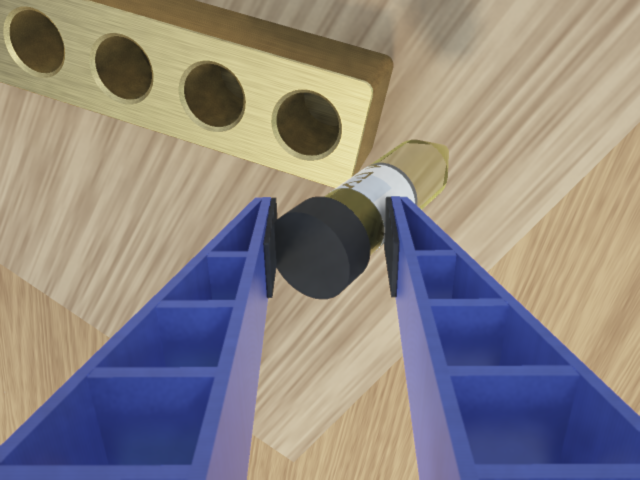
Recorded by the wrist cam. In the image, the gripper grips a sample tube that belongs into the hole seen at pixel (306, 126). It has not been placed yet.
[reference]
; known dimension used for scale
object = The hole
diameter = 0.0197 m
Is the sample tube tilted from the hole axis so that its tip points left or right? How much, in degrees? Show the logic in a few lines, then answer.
Tip at [442, 151]
50 mm back along its center line: [345, 227]
If it were straight, that would be at [410, 239]
The difference has a component of 67.8 px left
At about 4.68 px/mm, that's 67.8 / 4.68 = 14.5 mm
Its rear end leans asin(14.5 / 50) = 17° that way, so its tip points right
=> right, 17°

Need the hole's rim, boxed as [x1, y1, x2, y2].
[275, 93, 338, 157]

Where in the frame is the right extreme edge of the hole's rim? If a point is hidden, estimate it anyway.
[338, 129]

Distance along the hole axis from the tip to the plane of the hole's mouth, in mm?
8.4 mm

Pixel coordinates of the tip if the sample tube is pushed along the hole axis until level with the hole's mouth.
[445, 140]
